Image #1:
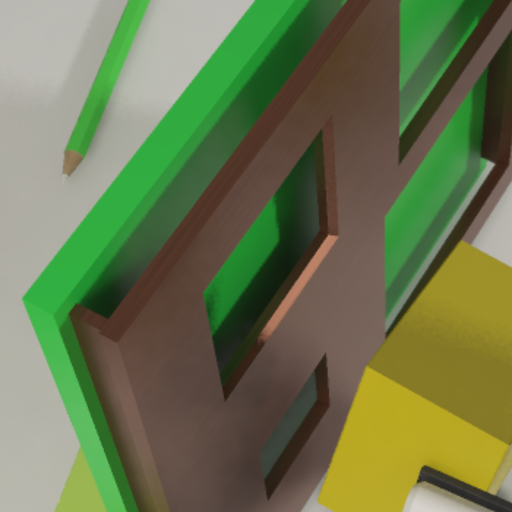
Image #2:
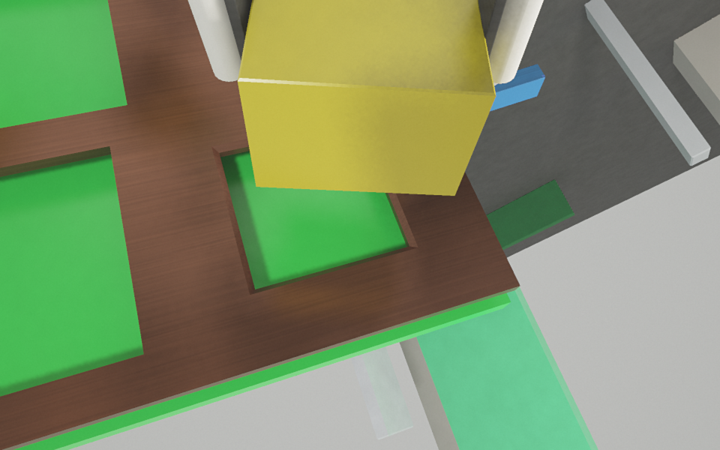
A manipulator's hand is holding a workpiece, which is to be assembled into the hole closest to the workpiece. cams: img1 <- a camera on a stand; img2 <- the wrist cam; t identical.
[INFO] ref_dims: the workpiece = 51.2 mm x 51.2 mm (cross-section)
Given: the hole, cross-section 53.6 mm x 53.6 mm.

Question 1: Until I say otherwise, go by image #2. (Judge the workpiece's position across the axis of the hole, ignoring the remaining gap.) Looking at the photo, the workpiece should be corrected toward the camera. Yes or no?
Yes

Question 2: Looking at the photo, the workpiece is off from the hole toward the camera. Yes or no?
No

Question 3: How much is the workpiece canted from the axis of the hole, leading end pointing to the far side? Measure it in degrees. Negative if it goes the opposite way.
-5

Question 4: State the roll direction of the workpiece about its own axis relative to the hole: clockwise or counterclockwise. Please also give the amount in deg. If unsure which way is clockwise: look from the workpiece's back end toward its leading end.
Clockwise, 20°

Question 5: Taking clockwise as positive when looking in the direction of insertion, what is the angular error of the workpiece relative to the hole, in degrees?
20°

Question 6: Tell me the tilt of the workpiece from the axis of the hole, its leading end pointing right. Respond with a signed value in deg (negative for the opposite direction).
2

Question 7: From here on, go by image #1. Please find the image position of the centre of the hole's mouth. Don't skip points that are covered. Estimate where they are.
(277, 262)

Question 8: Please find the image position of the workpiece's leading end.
(388, 370)

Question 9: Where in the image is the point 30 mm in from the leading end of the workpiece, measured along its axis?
(496, 430)

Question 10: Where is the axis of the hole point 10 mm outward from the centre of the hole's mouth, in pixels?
(311, 279)

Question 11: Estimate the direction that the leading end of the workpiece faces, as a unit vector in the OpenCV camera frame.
[-0.87, -0.48, 0.12]

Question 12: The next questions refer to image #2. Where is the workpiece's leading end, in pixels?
(357, 118)

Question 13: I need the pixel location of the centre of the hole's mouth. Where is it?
(312, 195)

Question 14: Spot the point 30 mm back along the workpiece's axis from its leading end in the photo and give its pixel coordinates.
(366, 28)

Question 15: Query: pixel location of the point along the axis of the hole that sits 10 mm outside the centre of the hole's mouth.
(313, 181)

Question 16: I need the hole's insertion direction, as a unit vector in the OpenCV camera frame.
[-0.11, 0.43, 0.89]

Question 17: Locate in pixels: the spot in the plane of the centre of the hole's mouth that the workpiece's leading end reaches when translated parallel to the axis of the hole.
(345, 187)

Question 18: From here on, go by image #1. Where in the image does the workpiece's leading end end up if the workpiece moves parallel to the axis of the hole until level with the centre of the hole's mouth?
(250, 300)
